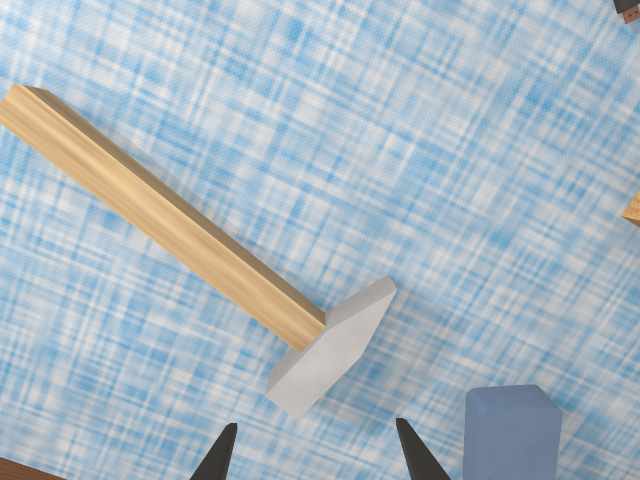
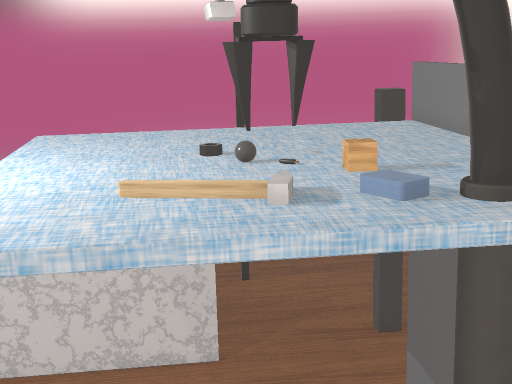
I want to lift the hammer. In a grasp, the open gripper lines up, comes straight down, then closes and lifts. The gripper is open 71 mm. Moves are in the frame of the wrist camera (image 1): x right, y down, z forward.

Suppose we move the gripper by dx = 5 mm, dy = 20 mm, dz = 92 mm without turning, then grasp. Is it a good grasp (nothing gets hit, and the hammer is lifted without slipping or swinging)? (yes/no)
no

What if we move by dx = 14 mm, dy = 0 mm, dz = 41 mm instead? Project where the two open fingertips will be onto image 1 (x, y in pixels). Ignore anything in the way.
(279, 390) and (406, 386)

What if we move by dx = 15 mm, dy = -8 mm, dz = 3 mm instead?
(272, 405) and (427, 401)

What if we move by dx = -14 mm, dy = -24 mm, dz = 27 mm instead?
(222, 354) and (359, 350)

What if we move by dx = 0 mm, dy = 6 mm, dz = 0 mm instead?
(237, 440) and (395, 435)
